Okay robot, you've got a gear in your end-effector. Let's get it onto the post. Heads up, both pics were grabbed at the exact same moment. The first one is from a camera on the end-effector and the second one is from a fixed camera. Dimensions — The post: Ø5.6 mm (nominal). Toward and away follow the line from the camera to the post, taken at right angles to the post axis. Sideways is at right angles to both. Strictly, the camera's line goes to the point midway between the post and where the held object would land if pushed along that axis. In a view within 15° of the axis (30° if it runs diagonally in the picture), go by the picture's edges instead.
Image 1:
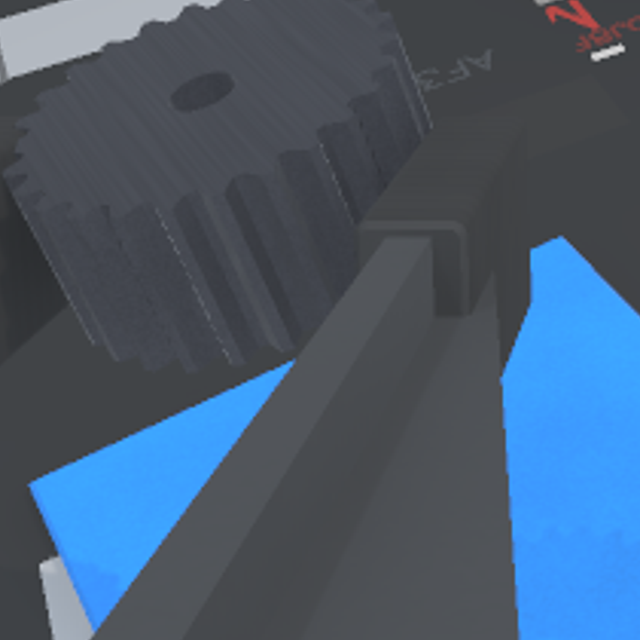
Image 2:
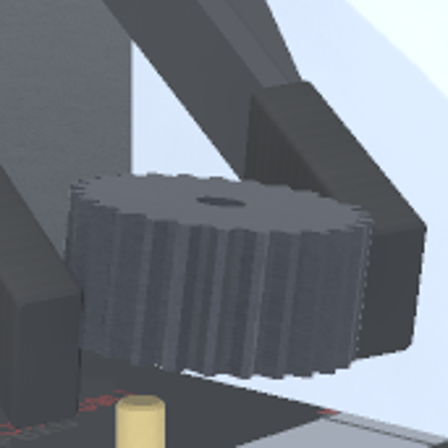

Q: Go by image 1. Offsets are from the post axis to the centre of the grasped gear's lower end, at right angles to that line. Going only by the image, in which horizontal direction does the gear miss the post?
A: Leftward
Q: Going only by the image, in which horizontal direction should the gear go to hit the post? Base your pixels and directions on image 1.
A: Rightward
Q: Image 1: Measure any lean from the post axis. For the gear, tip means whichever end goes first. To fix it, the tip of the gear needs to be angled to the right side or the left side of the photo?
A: It needs to be angled to the left side.
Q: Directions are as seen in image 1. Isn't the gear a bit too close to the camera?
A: No
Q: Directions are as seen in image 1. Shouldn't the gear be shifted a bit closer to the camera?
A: Yes
